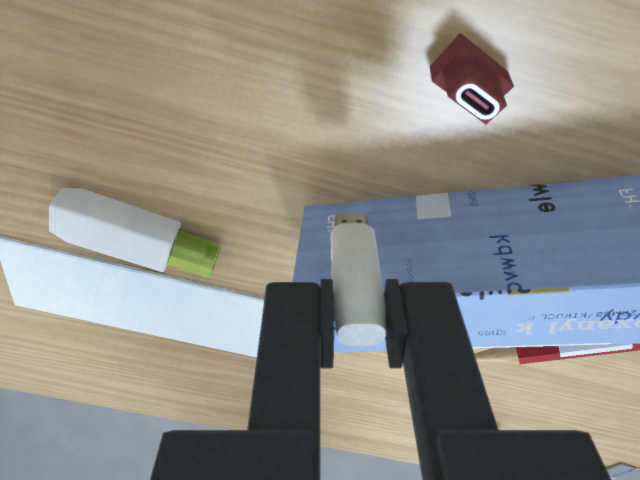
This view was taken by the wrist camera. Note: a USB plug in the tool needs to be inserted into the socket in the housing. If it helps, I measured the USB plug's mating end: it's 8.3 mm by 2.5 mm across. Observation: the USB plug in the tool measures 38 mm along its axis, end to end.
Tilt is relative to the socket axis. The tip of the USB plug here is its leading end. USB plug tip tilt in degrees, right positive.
-6

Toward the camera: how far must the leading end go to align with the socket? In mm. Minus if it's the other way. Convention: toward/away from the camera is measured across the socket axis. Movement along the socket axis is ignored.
23

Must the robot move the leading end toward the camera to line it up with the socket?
yes

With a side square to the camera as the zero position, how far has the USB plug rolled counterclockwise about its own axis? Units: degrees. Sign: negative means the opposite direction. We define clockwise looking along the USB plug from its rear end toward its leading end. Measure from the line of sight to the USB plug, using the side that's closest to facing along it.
-6

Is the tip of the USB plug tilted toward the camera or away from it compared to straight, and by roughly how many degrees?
Away from the camera, 7°

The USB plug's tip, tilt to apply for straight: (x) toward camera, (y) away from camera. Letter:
x

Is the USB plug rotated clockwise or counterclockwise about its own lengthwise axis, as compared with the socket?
counterclockwise

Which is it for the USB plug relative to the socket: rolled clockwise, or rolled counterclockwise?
counterclockwise
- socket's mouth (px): x=477, y=102
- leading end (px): x=351, y=217
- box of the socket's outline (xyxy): [460, 88, 494, 115]
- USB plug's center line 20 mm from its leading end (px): x=355, y=270
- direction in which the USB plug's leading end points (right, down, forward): [0.00, -0.61, 0.79]
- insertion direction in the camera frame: [0.09, -0.72, 0.69]
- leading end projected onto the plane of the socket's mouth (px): x=352, y=193
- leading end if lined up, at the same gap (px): x=484, y=125
